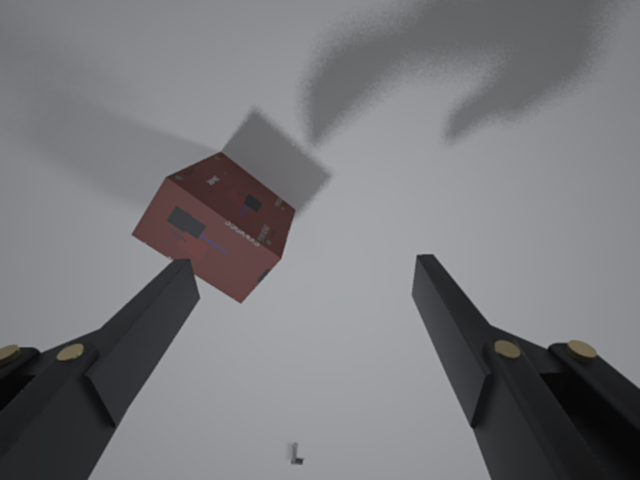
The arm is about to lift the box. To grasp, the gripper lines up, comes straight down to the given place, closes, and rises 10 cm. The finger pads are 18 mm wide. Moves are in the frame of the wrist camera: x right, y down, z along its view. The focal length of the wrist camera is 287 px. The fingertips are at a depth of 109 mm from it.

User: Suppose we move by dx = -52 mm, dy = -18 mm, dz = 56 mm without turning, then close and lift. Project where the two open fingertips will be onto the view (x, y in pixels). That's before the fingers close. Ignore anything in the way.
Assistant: (147, 234) and (289, 231)

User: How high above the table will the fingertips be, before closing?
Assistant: 60 mm

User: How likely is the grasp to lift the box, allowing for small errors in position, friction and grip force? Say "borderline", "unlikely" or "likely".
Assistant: likely

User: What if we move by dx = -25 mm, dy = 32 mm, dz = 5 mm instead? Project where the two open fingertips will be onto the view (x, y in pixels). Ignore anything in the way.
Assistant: (140, 356) and (346, 355)

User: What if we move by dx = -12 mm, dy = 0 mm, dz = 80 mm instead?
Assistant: (229, 262) and (354, 260)

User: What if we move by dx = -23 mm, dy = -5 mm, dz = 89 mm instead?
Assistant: (218, 254) and (337, 252)

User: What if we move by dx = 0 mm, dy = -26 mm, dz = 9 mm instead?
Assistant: (204, 214) and (406, 209)

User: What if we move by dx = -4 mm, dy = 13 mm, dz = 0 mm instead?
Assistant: (185, 313) and (403, 310)

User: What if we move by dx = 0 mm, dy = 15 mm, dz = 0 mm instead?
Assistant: (195, 317) and (413, 314)

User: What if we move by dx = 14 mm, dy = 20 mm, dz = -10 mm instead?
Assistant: (224, 341) and (464, 339)

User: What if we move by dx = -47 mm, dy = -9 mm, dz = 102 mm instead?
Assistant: (192, 248) and (303, 245)
